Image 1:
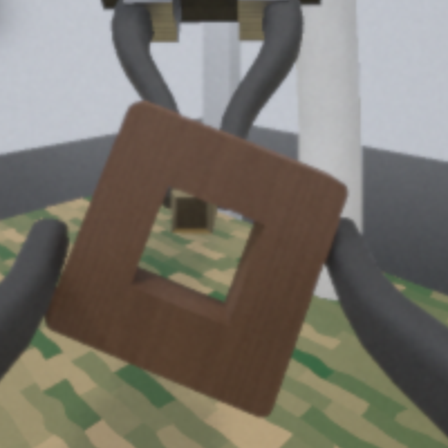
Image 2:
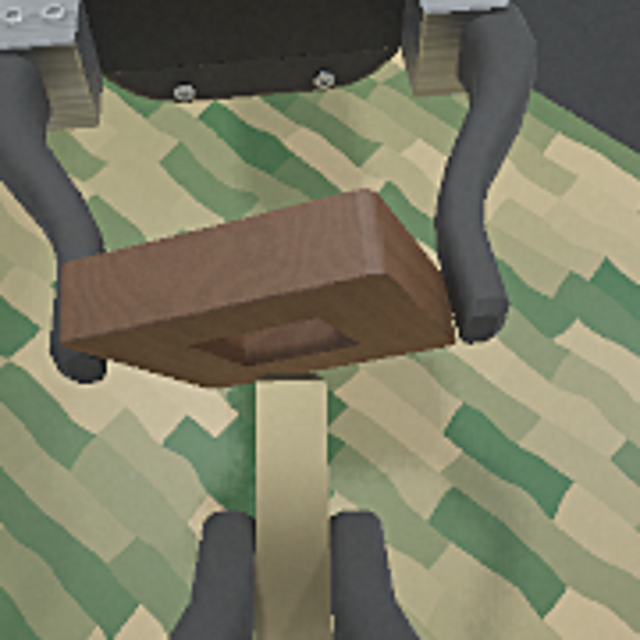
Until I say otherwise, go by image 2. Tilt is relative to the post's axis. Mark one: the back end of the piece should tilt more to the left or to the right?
right
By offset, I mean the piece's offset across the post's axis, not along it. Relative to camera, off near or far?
Far
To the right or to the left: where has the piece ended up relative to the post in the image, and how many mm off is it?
To the left, 1.9 mm
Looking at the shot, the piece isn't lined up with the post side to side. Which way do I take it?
Right
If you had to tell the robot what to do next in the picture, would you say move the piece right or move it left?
I'd say move it right.
